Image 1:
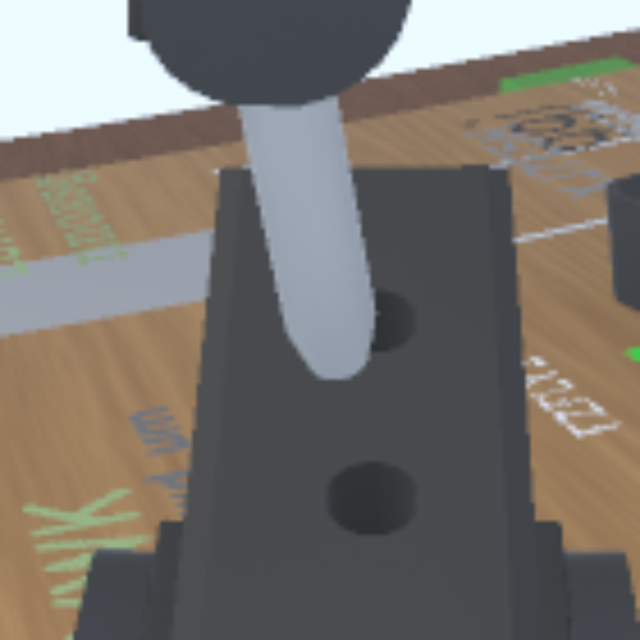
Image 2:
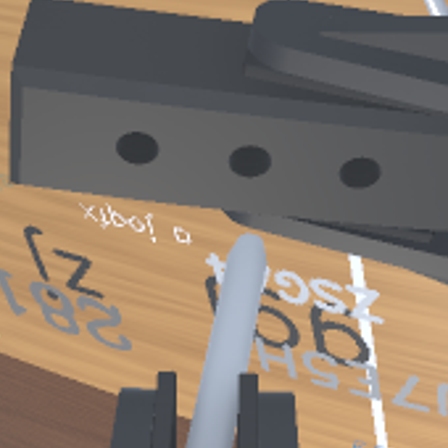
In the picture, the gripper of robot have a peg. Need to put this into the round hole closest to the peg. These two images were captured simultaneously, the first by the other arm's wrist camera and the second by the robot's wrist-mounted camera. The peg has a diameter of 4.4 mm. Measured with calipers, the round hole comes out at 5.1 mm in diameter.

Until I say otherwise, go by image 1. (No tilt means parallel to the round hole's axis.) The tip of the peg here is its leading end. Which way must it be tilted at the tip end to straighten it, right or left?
left
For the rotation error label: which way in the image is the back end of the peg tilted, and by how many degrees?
Left, 8°
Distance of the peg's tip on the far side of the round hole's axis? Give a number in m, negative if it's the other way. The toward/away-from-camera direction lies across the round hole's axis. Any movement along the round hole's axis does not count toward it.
0.000
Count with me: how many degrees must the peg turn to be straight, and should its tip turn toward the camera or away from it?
8 degrees, away from the camera.
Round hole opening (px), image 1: (372, 498)
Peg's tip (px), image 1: (338, 361)
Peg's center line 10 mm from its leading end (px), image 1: (306, 196)
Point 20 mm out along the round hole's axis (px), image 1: (371, 229)
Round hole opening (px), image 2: (250, 161)
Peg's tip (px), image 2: (250, 241)
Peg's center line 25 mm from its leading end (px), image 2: (210, 440)
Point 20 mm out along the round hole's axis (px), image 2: (249, 289)
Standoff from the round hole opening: 0.011 m
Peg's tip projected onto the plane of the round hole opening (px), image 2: (250, 171)
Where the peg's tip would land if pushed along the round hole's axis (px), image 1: (341, 503)
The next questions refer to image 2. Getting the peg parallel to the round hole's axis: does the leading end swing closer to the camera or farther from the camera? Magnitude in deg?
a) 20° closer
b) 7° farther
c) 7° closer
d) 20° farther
b
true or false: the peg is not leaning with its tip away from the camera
true
